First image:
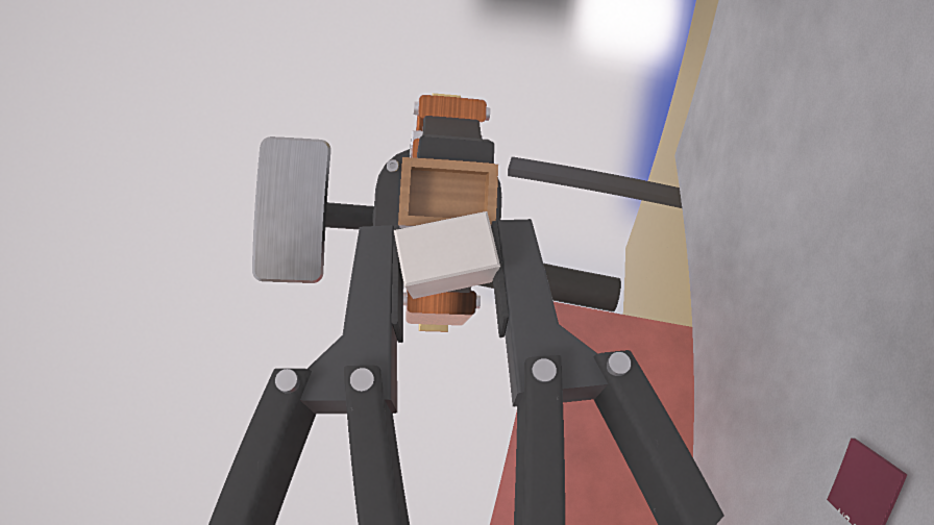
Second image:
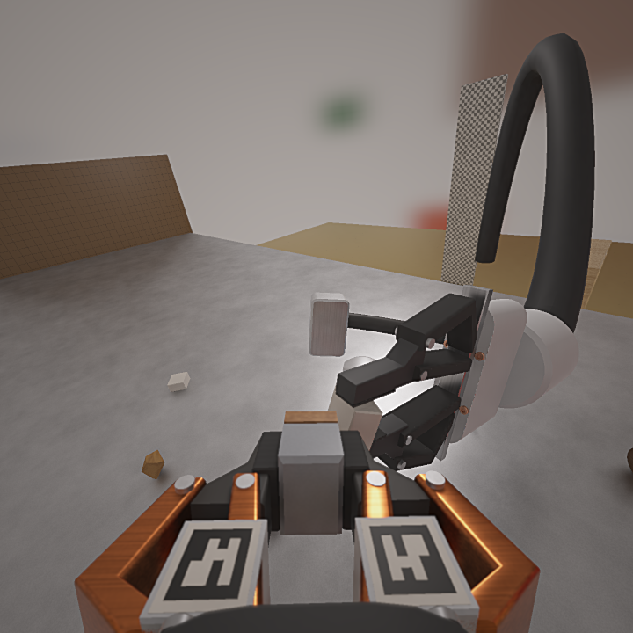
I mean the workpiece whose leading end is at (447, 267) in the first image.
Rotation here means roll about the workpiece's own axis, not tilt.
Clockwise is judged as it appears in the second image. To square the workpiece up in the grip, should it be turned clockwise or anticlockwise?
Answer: Anticlockwise
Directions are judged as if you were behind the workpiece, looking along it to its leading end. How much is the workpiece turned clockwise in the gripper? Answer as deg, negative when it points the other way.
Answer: -9
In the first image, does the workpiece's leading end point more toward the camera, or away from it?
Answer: Away
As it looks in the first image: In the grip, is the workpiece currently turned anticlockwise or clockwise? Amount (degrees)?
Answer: 9 degrees anticlockwise
